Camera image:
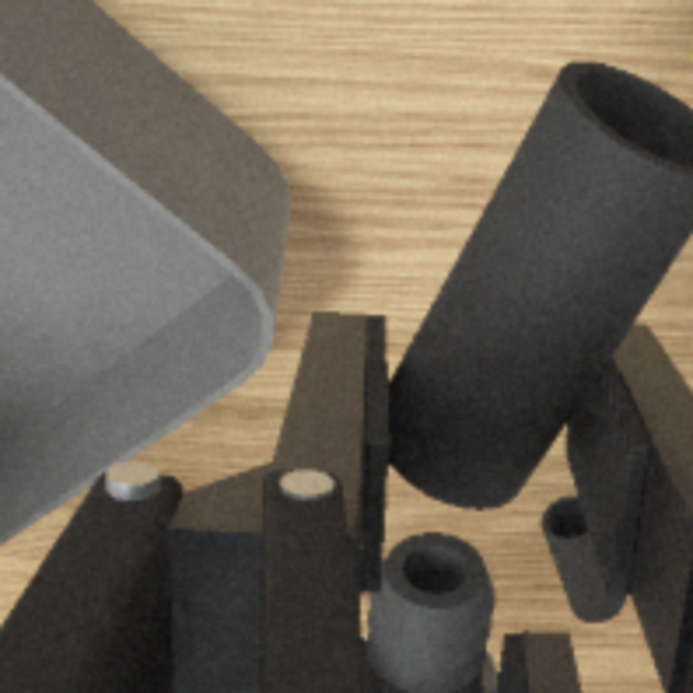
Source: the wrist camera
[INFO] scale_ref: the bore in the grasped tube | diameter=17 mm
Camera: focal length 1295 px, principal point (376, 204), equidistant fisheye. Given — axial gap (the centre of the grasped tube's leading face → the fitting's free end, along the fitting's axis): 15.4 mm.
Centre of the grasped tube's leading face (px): (448, 447)
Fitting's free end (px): (435, 569)
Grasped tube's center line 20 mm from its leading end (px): (521, 329)
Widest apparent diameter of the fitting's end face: 101 px
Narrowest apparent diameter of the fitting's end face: 76 px
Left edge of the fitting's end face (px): (385, 563)
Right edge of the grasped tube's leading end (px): (523, 477)
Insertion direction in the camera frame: [-0.04, 0.83, 0.55]
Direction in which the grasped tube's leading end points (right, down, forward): [-0.39, 0.78, 0.49]
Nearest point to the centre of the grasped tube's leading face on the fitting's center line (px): (445, 486)
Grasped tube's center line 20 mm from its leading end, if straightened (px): (461, 321)
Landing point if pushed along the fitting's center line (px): (439, 531)

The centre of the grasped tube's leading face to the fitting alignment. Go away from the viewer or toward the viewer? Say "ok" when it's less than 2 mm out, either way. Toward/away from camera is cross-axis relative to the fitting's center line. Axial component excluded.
Toward

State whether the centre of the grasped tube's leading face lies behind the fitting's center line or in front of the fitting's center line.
Behind

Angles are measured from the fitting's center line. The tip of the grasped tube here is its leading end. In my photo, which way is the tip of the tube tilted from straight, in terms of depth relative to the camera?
Toward the camera

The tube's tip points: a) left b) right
a

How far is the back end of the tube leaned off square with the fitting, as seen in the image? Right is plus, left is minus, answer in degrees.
20°
